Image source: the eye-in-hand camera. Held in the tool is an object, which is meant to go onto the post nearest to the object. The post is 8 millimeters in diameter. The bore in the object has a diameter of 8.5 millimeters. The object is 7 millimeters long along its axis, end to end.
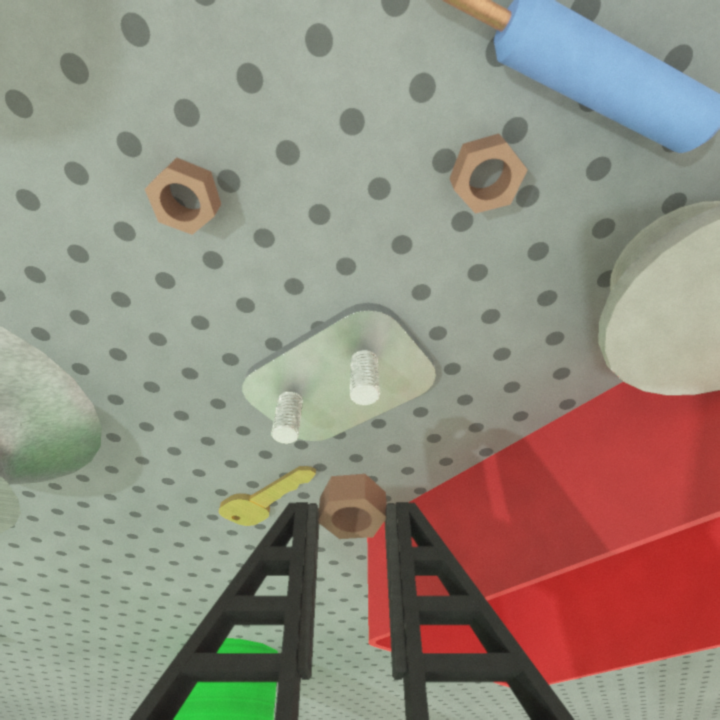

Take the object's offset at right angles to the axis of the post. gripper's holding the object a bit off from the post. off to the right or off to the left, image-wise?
to the left

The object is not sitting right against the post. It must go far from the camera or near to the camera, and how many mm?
Near to the camera, by 2.5 mm.

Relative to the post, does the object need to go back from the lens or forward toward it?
Forward toward the lens, 2.5 mm.

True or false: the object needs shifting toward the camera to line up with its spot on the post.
True

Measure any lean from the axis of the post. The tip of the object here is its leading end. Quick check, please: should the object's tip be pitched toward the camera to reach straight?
Yes

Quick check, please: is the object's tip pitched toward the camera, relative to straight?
No
